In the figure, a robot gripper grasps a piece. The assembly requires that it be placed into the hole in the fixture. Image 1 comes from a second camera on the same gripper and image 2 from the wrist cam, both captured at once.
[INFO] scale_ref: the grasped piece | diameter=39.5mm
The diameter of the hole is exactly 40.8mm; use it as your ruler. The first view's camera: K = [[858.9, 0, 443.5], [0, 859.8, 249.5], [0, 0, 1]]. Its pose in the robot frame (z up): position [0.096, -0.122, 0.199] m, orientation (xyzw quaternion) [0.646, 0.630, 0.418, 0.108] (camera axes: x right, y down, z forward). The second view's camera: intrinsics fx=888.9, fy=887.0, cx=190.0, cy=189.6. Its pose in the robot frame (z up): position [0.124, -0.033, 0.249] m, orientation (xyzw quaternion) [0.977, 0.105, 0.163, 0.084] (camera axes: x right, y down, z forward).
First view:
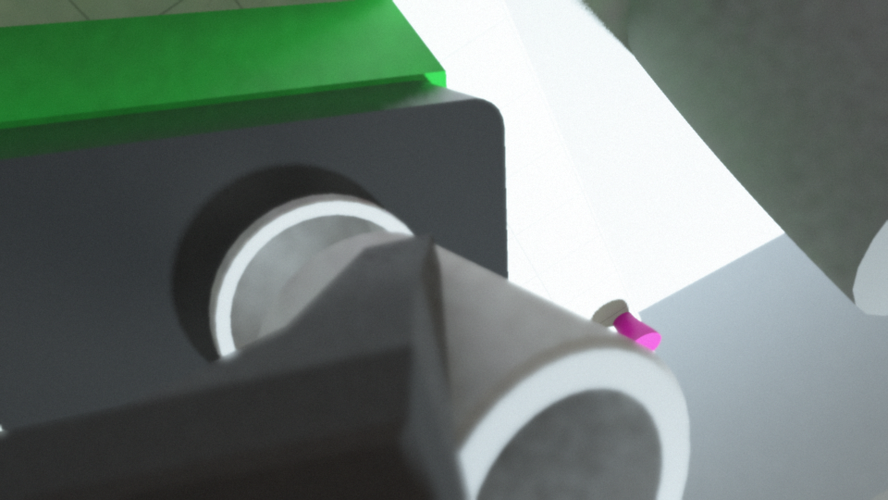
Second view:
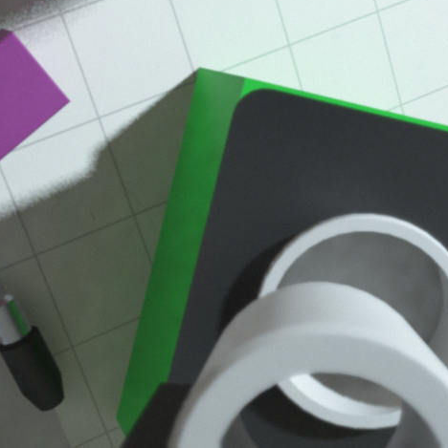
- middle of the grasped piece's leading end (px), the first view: [372, 351]
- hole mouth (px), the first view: [329, 310]
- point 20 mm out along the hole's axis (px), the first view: [363, 348]
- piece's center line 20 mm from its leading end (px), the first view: [436, 401]
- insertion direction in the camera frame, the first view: [-0.43, -0.29, 0.86]
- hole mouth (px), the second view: [364, 324]
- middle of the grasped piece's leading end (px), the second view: [319, 396]
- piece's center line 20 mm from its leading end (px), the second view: [322, 426]
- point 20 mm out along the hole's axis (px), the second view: [371, 350]
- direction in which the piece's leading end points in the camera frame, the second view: [0.12, 0.00, 0.99]
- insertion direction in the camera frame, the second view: [0.13, -0.10, 0.99]
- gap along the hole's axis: 40.1 mm
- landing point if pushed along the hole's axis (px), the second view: [316, 335]
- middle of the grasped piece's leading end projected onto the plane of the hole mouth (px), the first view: [301, 273]
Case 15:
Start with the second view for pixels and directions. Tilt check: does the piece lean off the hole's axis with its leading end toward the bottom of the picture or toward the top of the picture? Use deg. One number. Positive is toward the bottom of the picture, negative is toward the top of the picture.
6.1
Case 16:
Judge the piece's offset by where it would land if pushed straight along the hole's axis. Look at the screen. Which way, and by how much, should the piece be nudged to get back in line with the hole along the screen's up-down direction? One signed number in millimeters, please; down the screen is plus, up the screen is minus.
-2.8 mm
